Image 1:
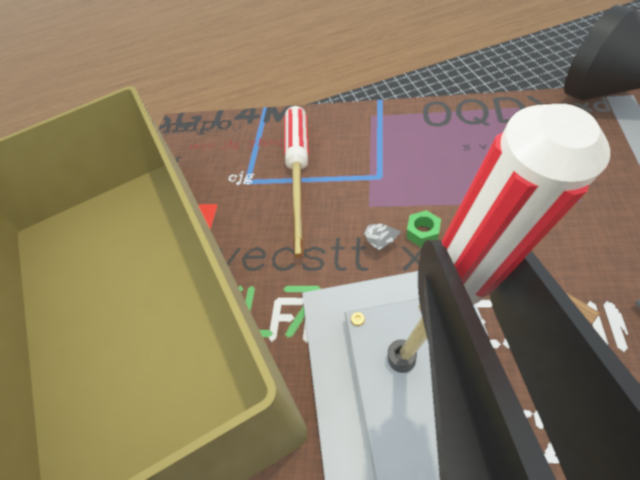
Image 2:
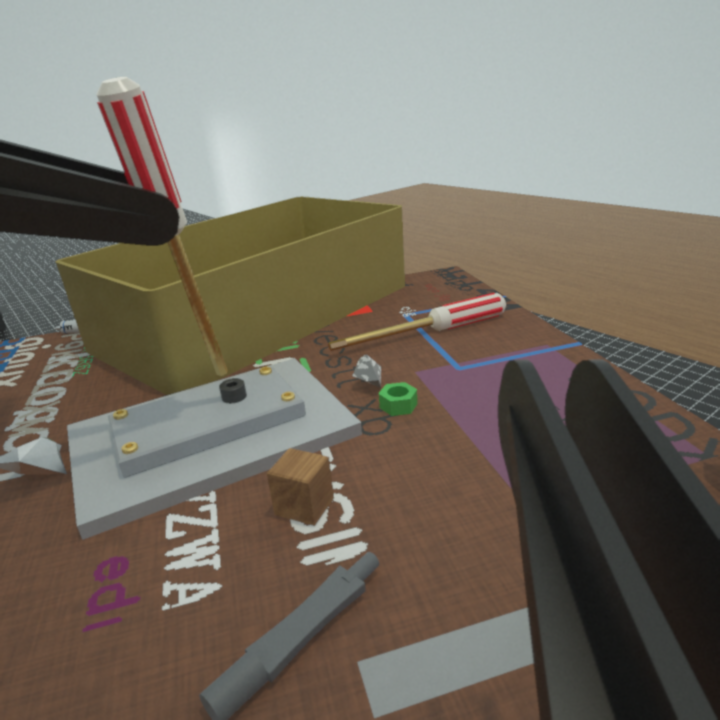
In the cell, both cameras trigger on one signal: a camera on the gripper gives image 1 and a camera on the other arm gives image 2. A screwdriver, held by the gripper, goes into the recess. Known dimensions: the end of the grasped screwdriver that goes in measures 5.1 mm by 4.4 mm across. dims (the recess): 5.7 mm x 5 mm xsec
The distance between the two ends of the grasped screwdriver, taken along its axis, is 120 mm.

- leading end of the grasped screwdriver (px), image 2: [222, 373]
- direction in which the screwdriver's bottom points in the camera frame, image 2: [0.14, 0.79, 0.60]
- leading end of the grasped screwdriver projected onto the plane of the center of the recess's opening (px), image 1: [405, 359]
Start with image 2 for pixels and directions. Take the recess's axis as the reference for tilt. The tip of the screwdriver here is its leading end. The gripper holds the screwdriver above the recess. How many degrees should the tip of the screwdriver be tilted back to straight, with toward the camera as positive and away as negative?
+8°
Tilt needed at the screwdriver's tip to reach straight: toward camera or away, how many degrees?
Toward, 8°
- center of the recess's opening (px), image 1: [402, 352]
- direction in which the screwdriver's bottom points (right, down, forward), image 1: [0.00, 0.49, 0.87]
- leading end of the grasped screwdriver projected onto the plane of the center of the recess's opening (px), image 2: [225, 386]
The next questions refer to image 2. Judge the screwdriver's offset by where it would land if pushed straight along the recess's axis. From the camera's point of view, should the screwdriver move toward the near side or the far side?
Toward the far side.
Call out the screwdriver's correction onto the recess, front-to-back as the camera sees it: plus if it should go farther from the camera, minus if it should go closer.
+1 mm
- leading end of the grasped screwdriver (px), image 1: [406, 353]
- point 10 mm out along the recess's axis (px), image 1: [402, 343]
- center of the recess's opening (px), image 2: [231, 383]
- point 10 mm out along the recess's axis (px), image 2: [227, 364]
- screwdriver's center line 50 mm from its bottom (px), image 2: [186, 274]
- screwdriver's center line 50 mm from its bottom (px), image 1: [438, 308]
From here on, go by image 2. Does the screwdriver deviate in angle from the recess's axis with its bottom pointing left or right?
right
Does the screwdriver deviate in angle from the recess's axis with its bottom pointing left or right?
right
